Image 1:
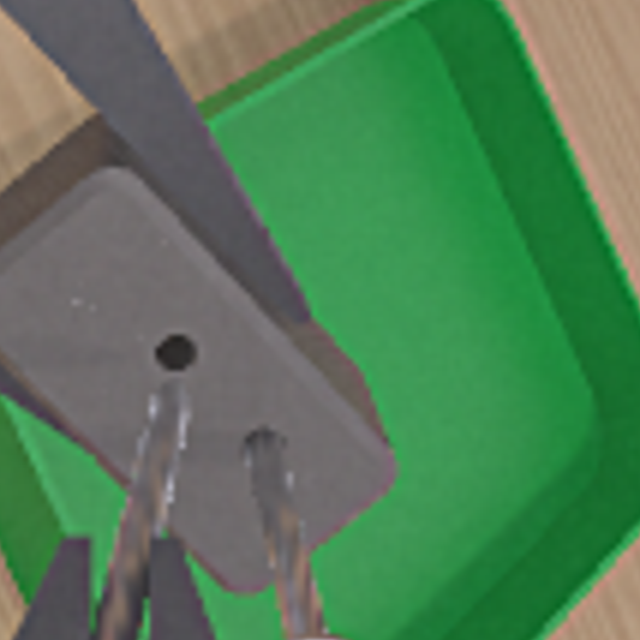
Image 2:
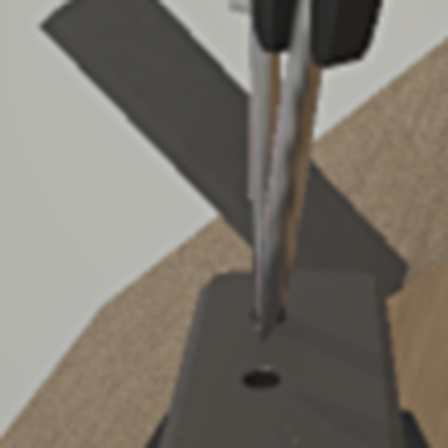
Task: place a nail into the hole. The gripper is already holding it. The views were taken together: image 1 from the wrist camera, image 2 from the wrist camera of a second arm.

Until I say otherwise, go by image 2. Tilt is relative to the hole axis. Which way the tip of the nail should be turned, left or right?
It should be turned to the right.

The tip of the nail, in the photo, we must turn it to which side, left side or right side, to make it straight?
right

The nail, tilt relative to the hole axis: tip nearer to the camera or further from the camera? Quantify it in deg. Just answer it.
Further, 6°

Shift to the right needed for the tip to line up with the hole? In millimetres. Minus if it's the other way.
0
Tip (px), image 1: (177, 376)
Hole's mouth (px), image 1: (175, 354)
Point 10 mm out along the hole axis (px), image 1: (181, 397)
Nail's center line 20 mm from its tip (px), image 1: (153, 476)
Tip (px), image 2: (264, 339)
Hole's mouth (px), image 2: (261, 377)
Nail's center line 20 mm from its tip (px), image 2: (287, 179)
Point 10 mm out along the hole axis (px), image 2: (260, 295)
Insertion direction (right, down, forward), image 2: [0.00, 0.98, 0.22]
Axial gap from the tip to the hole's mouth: 5 mm
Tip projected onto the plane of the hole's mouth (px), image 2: (264, 376)
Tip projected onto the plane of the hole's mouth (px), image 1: (175, 357)
